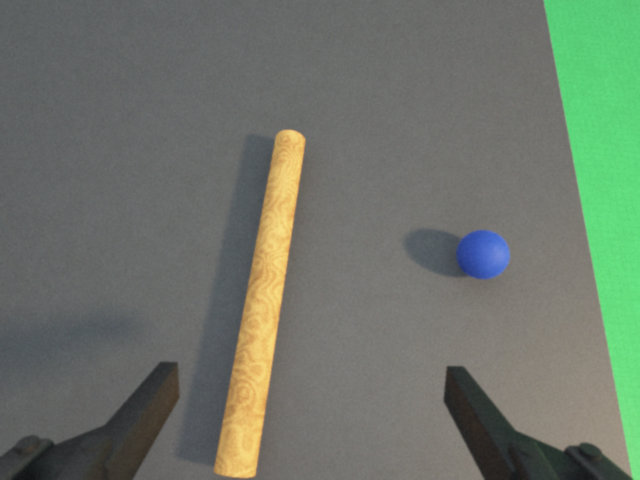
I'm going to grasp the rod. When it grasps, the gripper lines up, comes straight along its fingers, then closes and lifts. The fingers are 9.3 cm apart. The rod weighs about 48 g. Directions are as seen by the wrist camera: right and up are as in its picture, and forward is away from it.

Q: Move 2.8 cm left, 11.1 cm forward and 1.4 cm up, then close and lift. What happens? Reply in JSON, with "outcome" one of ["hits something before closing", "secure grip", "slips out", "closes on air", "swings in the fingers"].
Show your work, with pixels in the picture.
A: Open fingertips: [196, 295] and [344, 297]
Their height above the table: 0.9 cm
Way in: clear.
The fingers overlap it by 2.0 cm from their tips.
Width at the pads: 2.2 cm
Once gripped, the pads press on it about 5° from head-on.
Weight: about 48 g
Center of mass: [267, 278]
The pads can hold that.
Answer: {"outcome": "secure grip"}
